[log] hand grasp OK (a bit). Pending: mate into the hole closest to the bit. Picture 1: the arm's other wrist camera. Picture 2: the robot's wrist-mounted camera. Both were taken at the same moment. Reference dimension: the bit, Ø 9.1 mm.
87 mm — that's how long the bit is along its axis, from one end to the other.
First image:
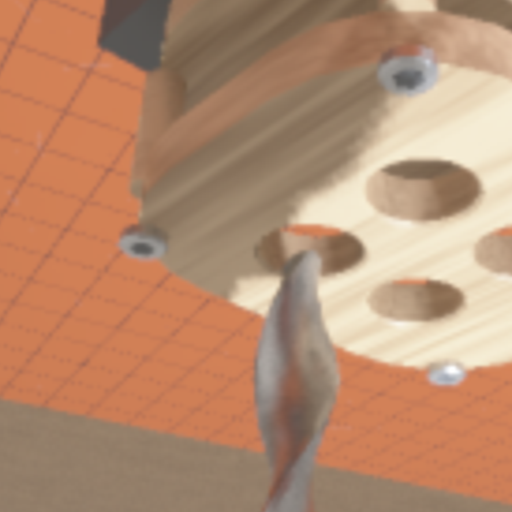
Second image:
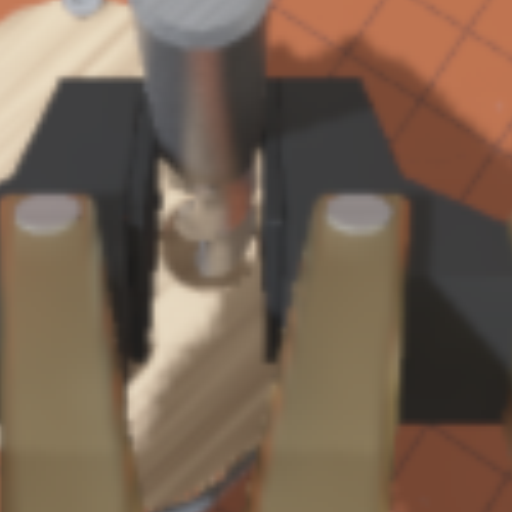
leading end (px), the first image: (301, 270)
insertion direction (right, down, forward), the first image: [0.00, -0.85, 0.53]
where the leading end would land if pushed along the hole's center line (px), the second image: (217, 245)
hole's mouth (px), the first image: (311, 254)
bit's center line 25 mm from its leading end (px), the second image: (214, 196)
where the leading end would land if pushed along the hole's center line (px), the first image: (301, 252)
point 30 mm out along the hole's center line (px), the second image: (203, 186)
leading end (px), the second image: (217, 241)
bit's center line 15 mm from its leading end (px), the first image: (295, 396)
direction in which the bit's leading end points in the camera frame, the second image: [0.00, 0.22, 0.97]
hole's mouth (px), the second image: (209, 241)

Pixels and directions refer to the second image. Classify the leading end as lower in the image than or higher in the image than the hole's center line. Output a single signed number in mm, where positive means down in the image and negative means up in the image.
0.4
